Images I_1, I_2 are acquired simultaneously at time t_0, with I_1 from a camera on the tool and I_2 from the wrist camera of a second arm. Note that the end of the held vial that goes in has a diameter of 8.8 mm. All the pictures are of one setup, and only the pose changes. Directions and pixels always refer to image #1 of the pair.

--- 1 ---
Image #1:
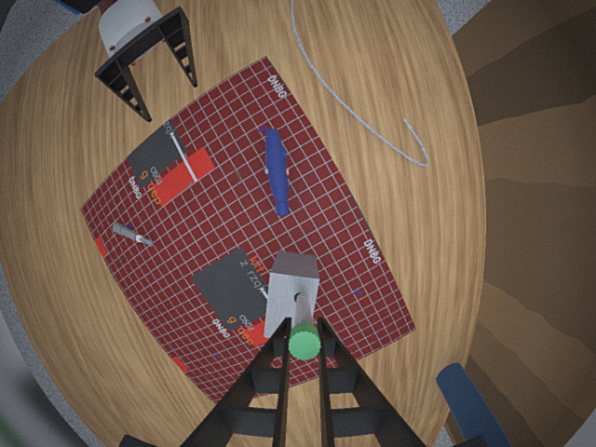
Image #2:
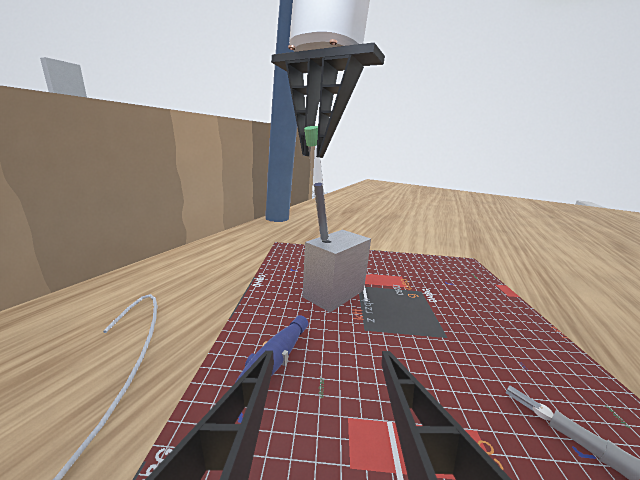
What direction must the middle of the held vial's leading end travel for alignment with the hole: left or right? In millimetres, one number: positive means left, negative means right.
1.7
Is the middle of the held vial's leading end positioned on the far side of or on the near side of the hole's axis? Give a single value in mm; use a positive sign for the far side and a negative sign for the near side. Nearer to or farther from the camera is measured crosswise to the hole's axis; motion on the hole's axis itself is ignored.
-1.4
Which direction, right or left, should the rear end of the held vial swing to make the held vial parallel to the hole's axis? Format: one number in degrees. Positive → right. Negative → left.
0
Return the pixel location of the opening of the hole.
(300, 298)
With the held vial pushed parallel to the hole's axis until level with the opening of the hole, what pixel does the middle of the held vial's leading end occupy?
(302, 296)
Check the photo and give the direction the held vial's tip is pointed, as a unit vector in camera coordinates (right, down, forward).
[0.01, 0.14, 0.99]

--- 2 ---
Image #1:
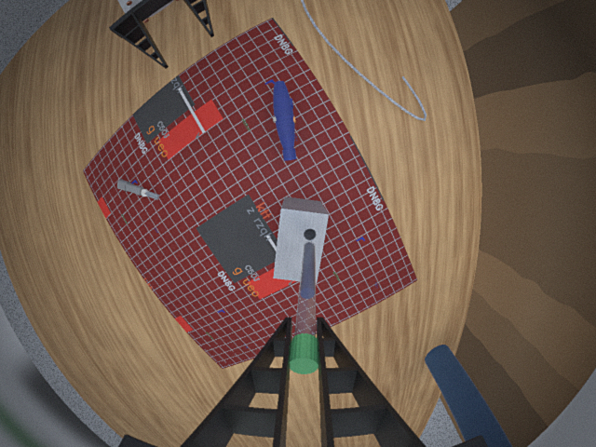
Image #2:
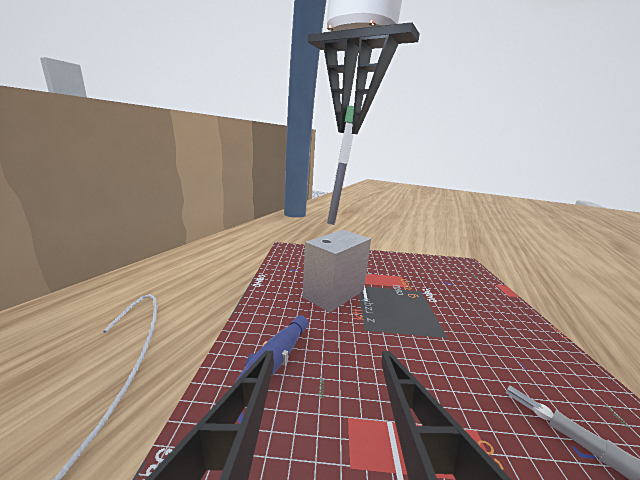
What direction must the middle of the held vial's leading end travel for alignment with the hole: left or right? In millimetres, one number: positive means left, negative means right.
-1.9
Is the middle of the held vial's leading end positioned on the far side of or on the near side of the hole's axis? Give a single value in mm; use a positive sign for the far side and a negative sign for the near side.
2.6
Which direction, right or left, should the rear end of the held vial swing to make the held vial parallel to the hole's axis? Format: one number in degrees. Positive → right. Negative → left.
5
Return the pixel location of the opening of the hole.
(310, 234)
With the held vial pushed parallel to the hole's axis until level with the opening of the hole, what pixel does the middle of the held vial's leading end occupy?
(308, 238)
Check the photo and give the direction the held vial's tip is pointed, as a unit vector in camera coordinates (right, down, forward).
[0.06, -0.35, 0.94]

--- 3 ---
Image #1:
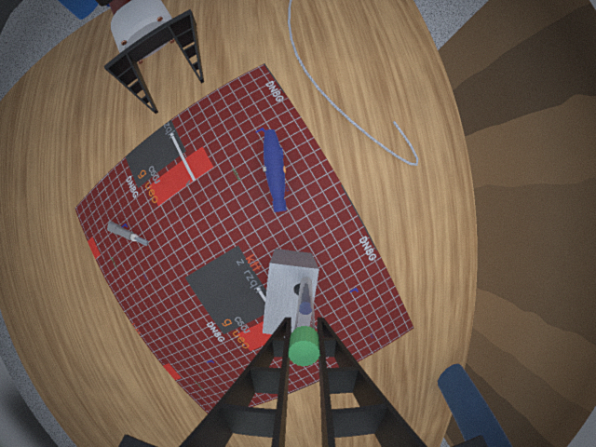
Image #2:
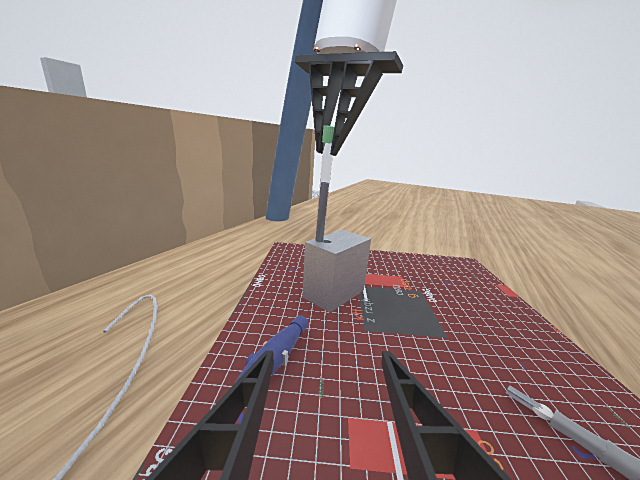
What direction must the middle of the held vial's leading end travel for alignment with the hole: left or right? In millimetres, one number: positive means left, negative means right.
5.6
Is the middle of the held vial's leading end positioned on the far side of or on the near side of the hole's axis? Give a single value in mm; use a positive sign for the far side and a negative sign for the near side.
-5.6
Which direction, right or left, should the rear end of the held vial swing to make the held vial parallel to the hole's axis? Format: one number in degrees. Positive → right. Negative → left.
3
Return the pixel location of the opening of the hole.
(299, 289)
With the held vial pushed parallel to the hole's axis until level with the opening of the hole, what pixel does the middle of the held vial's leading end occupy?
(306, 281)
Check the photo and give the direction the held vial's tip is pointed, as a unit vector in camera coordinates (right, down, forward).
[0.04, -0.01, 1.00]

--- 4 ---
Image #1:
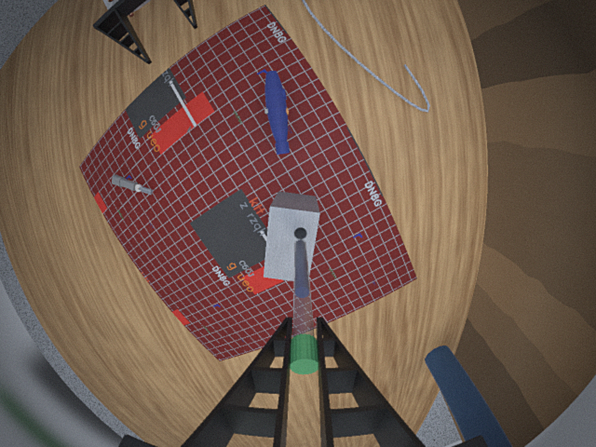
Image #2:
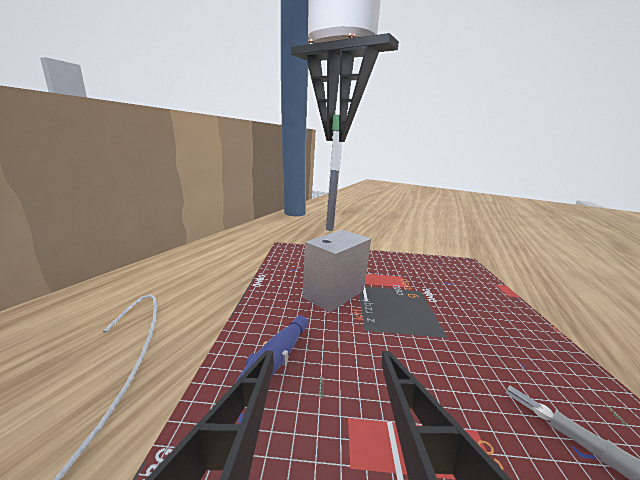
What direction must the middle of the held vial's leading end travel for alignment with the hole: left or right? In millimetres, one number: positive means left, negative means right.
0.1
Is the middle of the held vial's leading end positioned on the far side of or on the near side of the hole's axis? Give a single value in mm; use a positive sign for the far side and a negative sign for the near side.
3.8
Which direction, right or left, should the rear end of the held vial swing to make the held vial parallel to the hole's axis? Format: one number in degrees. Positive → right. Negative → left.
-2
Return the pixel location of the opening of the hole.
(300, 233)
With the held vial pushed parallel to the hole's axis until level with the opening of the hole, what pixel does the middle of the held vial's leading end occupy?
(300, 238)
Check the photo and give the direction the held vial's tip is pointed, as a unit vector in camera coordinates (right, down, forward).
[-0.01, -0.37, 0.93]
